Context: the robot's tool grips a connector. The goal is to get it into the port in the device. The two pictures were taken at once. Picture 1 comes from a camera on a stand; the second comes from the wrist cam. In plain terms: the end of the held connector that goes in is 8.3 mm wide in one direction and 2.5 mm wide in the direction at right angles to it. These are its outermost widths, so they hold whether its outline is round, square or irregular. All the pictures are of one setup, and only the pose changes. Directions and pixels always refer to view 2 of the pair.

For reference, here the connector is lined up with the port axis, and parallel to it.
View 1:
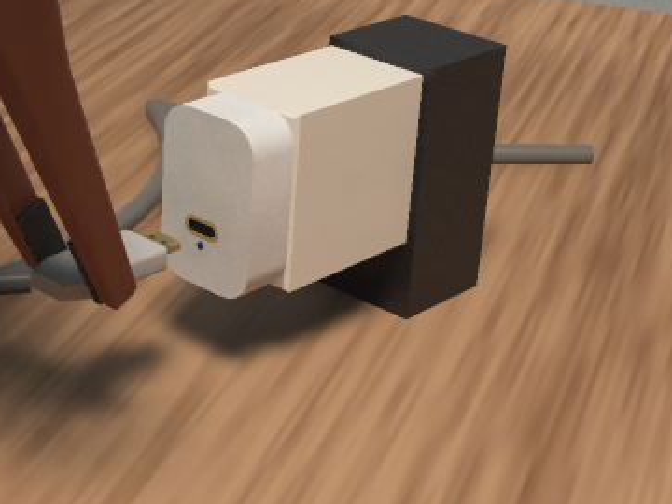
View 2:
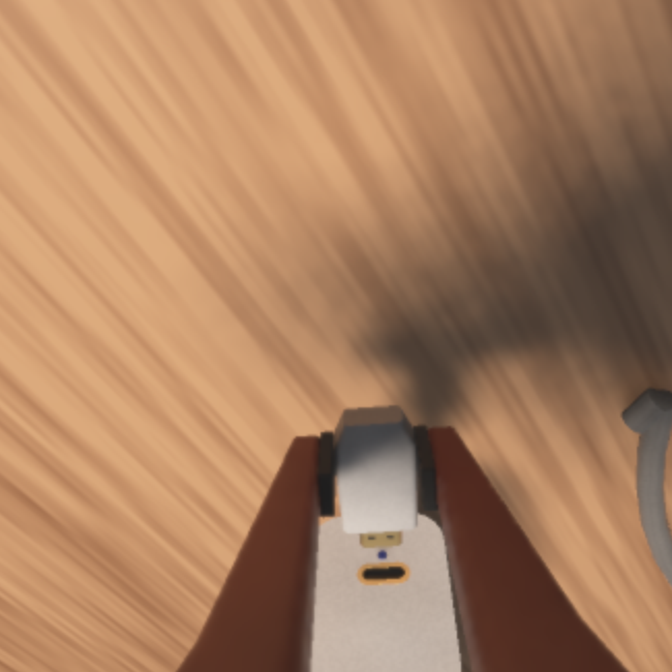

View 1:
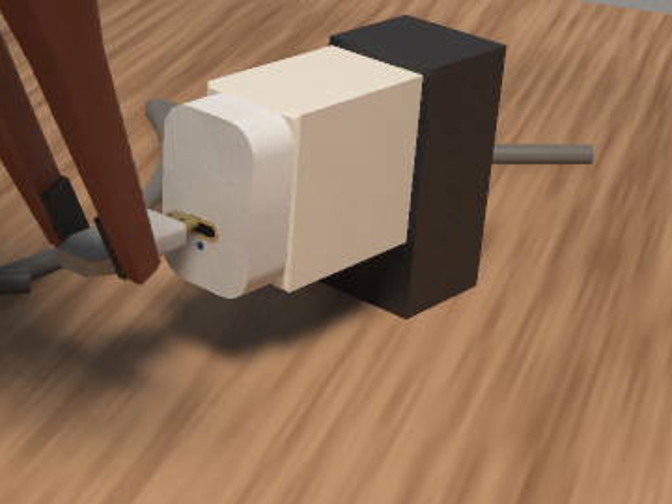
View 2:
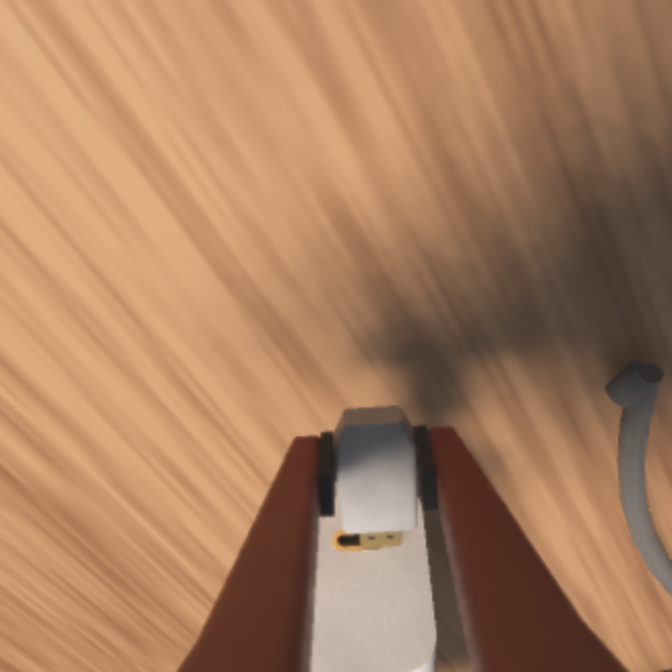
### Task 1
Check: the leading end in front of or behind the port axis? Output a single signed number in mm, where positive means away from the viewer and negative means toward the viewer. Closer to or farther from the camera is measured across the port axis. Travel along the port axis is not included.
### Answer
-1.2

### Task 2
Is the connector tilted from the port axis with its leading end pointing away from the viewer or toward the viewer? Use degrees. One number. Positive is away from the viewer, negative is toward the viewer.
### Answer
0

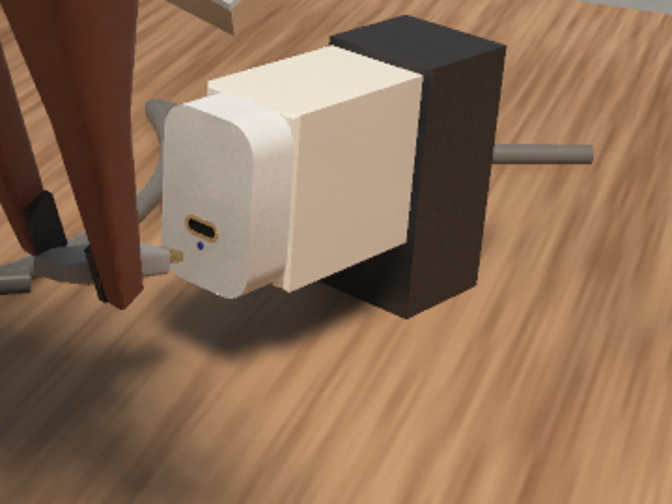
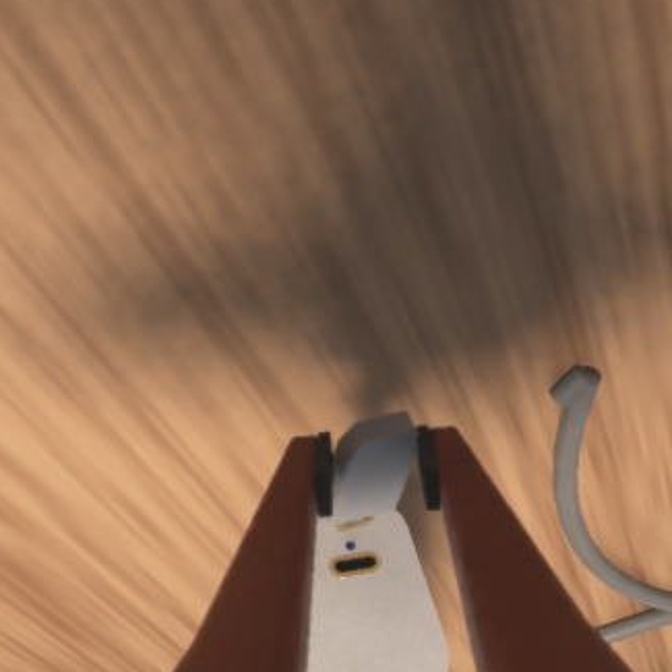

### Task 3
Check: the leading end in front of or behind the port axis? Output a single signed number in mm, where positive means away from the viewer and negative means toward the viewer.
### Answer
+3.3

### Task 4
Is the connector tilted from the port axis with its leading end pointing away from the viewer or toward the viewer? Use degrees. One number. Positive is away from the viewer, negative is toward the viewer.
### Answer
+9

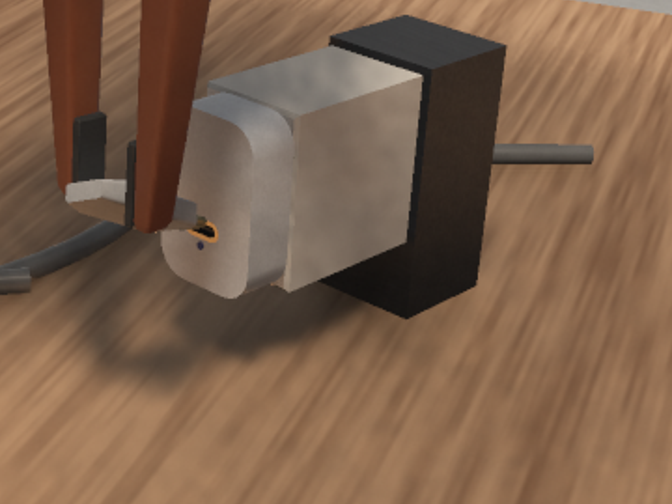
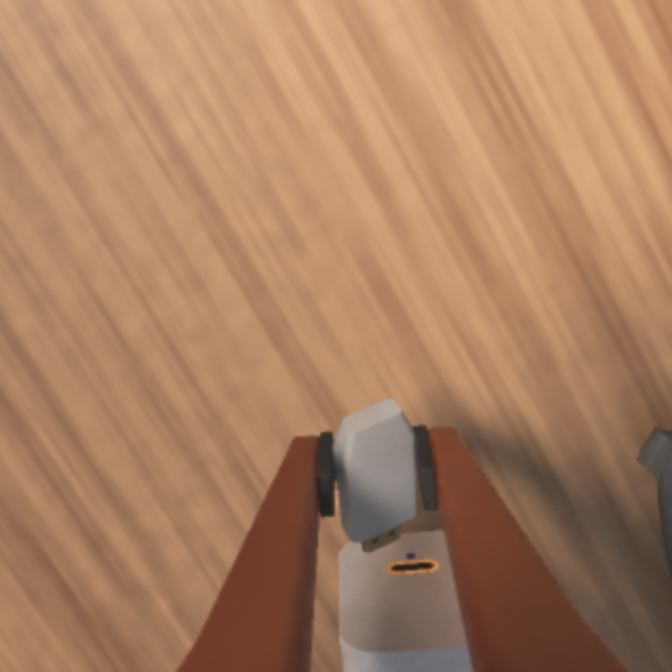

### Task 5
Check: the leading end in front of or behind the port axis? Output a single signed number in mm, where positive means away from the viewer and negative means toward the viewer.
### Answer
-5.8

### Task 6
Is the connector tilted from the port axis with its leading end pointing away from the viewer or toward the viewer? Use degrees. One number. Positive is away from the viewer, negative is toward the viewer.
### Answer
+27

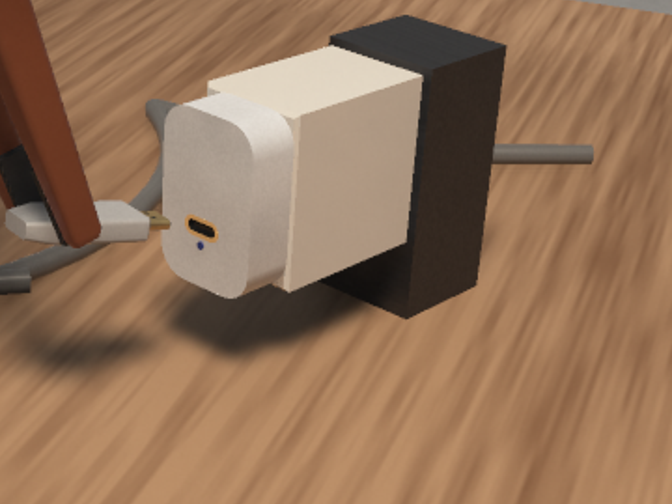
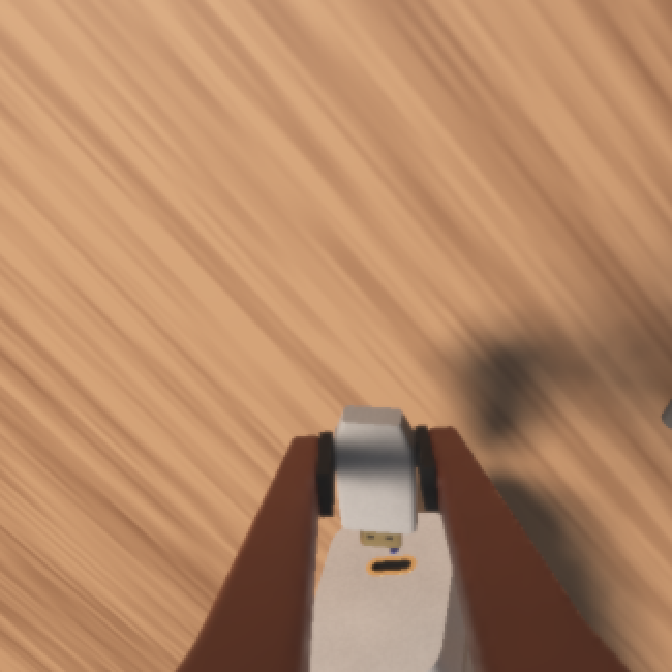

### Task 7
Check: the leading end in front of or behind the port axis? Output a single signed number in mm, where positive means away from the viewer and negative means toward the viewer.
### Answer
-5.0

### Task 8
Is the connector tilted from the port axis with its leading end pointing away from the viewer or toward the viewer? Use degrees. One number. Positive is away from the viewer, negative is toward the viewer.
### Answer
+14

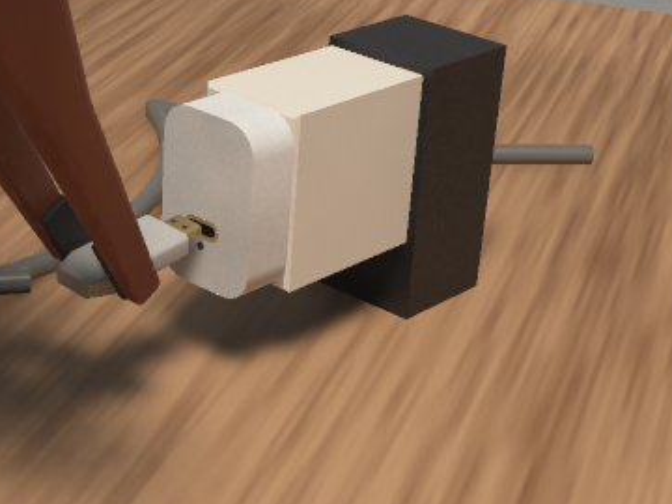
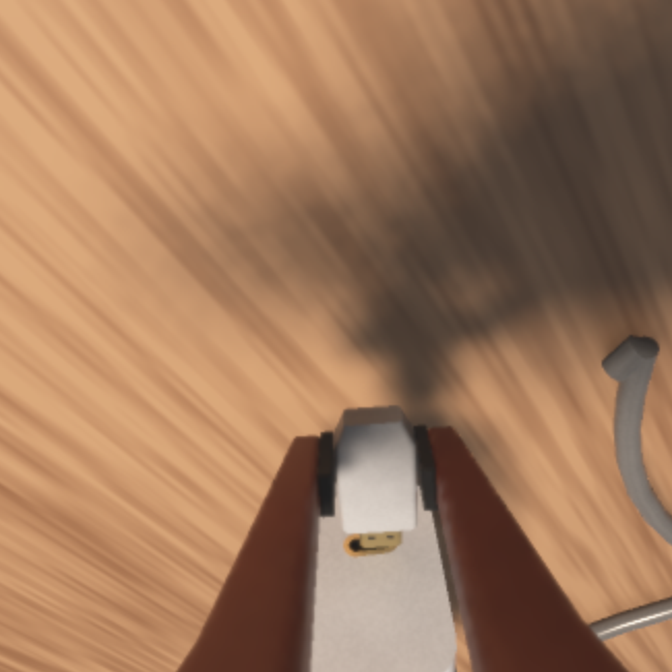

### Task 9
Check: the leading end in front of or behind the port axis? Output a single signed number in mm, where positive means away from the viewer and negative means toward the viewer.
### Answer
-0.9

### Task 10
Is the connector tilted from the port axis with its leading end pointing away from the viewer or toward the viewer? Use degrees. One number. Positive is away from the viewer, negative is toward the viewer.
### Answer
-6
